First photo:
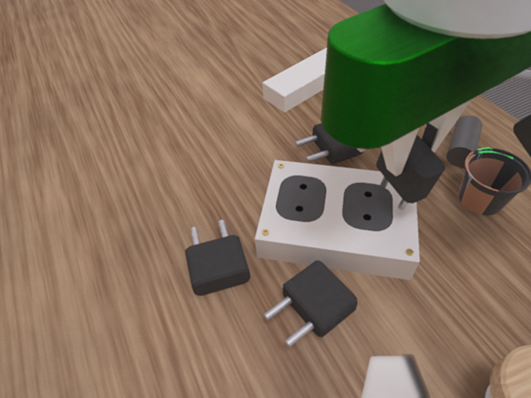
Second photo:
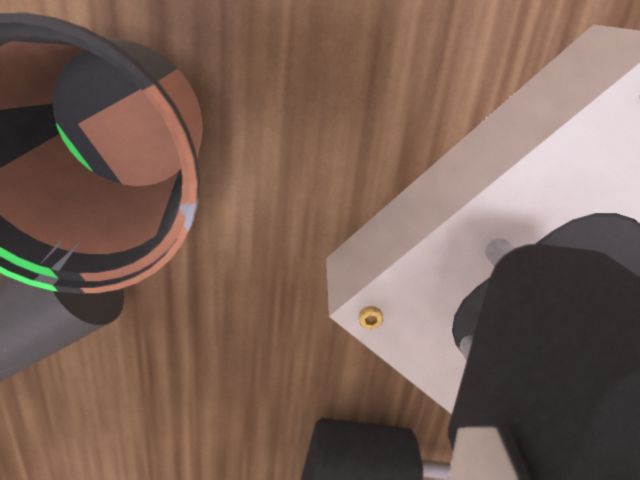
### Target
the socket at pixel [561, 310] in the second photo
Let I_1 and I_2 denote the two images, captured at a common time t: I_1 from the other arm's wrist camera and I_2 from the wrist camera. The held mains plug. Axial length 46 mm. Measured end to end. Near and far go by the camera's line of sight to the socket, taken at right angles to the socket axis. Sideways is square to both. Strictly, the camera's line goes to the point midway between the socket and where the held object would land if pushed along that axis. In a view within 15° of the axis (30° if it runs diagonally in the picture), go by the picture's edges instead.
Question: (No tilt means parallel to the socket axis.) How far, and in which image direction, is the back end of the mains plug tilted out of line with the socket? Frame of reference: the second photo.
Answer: 4° to the right
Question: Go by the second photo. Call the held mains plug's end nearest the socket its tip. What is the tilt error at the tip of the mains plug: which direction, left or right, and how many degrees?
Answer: Left, 4°
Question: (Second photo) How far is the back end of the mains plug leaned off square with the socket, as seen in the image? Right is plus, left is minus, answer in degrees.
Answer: 4°
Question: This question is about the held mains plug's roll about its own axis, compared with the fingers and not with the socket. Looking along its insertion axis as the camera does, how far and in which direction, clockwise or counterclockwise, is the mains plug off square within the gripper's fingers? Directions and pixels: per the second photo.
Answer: It's 7° clockwise off square in the fingers.
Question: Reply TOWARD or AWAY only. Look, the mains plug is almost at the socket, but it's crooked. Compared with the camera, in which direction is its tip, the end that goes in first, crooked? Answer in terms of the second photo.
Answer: AWAY
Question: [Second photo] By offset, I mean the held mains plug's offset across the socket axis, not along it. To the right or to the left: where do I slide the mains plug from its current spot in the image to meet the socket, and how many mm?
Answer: To the right, 10.3 mm
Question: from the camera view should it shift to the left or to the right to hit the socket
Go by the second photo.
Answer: to the right
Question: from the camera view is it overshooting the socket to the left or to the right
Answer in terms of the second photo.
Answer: to the left
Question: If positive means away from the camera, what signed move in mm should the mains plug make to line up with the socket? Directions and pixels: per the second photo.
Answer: +13.2 mm
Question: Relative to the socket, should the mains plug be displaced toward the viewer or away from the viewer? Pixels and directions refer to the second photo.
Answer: Away from the viewer
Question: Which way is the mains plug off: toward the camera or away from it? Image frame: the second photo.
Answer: Toward the camera, 13.2 mm.
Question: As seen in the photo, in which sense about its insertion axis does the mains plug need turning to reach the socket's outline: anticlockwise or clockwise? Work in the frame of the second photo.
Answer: clockwise
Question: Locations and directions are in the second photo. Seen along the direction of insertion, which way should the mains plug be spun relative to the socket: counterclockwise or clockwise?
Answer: It should be spun clockwise.
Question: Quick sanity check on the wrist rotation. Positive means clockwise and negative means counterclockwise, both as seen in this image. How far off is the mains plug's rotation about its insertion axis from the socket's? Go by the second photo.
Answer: -38°
